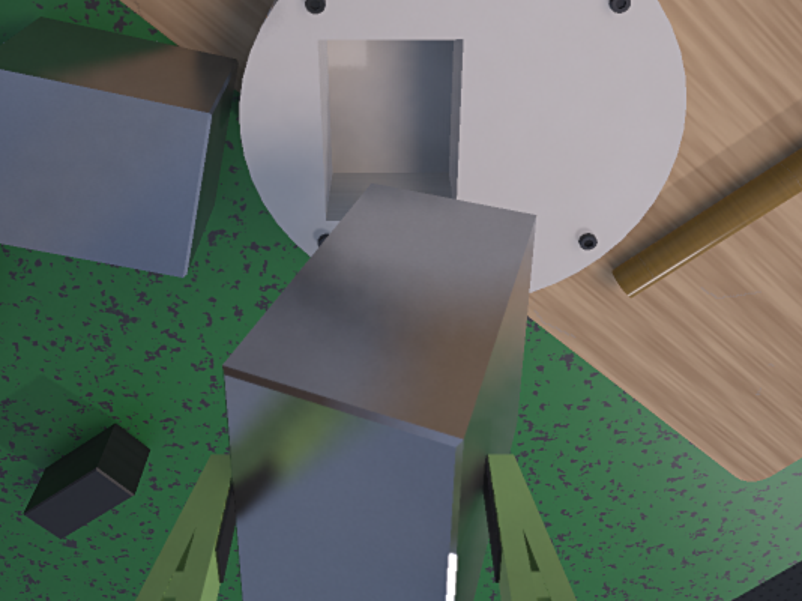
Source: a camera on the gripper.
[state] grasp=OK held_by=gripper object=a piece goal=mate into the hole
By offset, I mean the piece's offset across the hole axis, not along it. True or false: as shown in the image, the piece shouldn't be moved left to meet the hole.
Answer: False
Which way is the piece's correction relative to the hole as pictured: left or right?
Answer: Left
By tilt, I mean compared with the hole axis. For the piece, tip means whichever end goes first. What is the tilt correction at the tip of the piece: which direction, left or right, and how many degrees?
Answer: Left, 20°
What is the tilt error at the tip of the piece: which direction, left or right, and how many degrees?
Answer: Right, 20°
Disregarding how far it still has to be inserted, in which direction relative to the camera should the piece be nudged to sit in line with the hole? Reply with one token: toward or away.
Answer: toward
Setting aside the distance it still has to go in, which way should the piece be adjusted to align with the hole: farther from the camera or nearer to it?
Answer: Nearer
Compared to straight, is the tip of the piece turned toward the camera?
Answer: No
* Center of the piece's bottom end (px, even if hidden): x=446, y=303
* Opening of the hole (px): x=390, y=135
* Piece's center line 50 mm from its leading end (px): x=364, y=483
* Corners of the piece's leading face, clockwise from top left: x=376, y=185, x=533, y=215, x=514, y=416, x=374, y=375
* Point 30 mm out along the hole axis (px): x=391, y=195
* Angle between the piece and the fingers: 20°
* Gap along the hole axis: 45 mm
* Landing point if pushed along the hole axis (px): x=434, y=193
